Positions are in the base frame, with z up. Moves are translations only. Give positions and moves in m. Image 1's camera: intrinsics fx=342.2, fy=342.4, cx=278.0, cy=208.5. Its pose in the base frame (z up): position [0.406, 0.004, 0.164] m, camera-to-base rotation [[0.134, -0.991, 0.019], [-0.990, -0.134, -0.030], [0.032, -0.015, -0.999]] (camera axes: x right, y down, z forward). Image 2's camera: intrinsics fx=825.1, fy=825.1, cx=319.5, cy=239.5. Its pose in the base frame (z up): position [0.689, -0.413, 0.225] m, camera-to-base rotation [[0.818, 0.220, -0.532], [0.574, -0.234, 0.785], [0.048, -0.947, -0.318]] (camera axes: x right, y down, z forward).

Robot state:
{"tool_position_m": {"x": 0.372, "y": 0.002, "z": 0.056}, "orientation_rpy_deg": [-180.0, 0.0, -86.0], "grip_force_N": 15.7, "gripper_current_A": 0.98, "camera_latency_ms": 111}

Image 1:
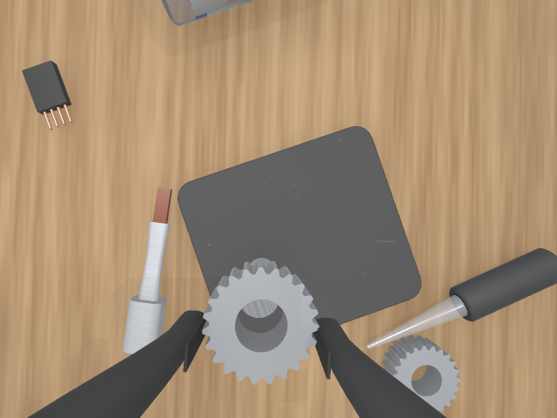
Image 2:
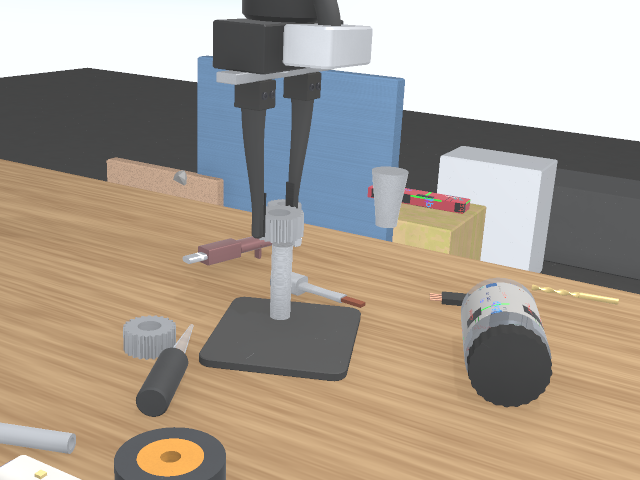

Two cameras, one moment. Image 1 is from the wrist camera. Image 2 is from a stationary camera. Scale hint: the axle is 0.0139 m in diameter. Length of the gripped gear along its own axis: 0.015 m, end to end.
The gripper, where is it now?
{"x": 0.372, "y": 0.002, "z": 0.056}
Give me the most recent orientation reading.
[-180.0, 0.0, -86.0]
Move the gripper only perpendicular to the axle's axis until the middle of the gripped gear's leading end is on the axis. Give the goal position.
{"x": 0.374, "y": 0.003, "z": 0.056}
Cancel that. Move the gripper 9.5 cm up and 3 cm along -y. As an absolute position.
{"x": 0.372, "y": -0.028, "z": 0.151}
